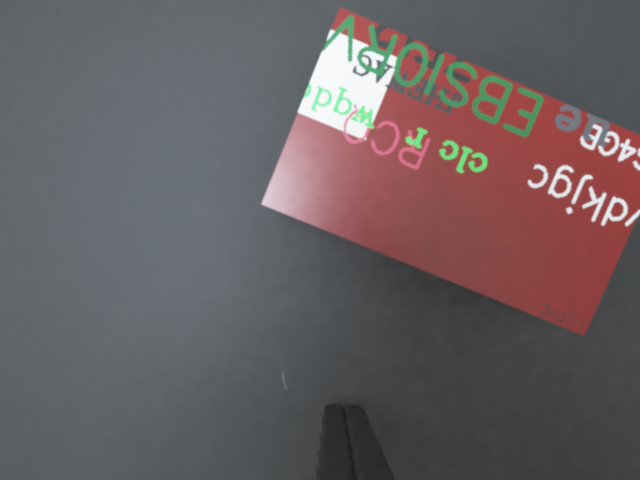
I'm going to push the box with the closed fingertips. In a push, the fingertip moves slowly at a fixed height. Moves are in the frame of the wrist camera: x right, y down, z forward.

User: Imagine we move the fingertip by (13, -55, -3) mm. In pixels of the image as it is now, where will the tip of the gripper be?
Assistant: (390, 212)

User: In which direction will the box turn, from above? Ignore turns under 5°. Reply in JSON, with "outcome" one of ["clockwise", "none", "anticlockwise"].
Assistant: {"outcome": "clockwise"}

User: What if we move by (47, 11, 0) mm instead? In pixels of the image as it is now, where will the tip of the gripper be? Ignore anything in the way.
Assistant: (513, 451)
